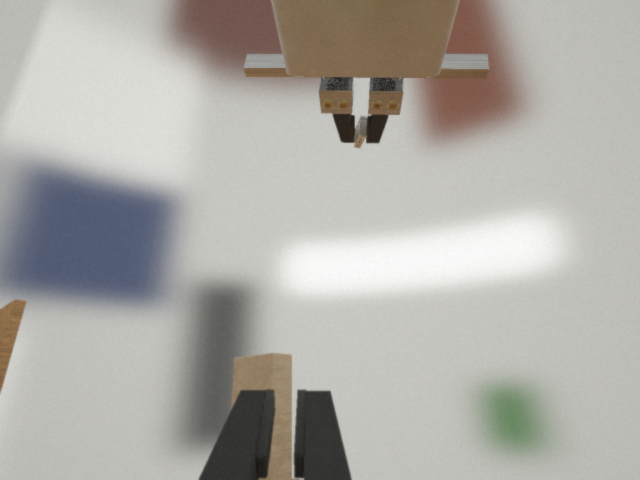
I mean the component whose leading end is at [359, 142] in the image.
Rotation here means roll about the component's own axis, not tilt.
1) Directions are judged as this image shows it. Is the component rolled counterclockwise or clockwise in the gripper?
clockwise
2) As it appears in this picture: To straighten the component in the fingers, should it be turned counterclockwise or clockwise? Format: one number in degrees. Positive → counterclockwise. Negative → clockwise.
15.8
